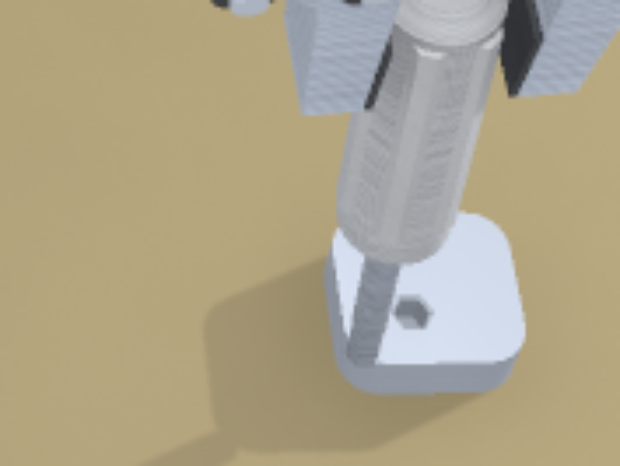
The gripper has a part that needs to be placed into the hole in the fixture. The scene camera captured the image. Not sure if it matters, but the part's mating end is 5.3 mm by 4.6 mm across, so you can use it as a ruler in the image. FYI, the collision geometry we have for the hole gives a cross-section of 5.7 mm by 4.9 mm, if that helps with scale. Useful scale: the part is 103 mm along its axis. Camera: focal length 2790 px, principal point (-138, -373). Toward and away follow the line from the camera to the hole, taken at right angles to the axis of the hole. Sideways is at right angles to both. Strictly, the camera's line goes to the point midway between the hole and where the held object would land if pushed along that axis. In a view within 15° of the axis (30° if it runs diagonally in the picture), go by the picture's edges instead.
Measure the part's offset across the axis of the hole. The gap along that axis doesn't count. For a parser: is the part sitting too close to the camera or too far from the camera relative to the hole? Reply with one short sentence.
It is too close to the camera.

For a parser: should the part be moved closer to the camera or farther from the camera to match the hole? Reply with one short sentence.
It should be moved farther from the camera.

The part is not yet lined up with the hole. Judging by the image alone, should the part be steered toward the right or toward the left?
Toward the right

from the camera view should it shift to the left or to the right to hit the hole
to the right

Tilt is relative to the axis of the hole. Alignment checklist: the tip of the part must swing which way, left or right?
left

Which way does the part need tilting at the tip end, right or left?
Left

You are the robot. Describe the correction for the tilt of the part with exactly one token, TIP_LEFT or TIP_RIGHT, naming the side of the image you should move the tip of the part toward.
TIP_LEFT
